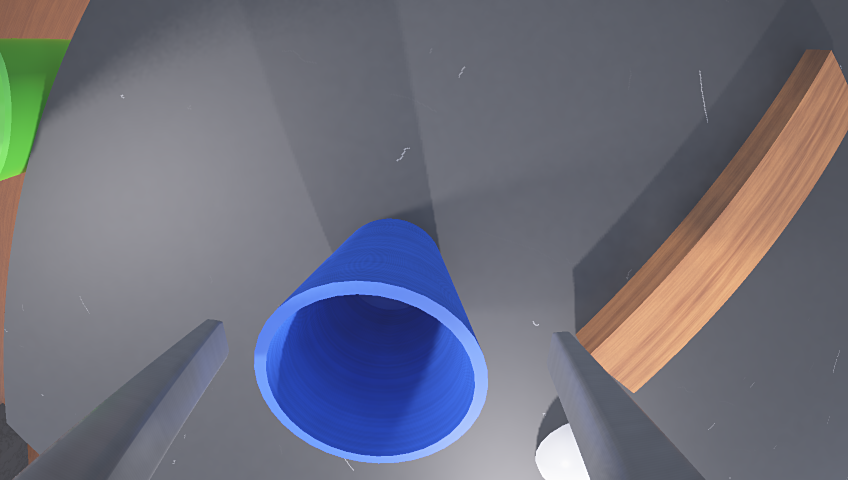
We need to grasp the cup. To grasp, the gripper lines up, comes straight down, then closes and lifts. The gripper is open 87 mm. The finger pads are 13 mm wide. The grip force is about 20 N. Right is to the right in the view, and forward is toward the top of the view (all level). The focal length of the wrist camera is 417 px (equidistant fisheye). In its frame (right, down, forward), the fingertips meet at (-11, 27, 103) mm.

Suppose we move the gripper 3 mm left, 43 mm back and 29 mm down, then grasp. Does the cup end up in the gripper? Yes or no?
No

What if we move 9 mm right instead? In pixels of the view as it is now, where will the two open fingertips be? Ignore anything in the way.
(253, 338) and (579, 346)

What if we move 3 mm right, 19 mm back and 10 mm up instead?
(238, 414) and (557, 426)

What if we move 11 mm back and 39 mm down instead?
(275, 304) and (517, 311)

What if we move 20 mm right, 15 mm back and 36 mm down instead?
(326, 322) and (570, 325)

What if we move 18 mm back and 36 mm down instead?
(275, 326) and (517, 333)

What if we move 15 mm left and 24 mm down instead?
(215, 295) and (481, 306)

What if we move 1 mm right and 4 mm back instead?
(231, 349) and (549, 361)
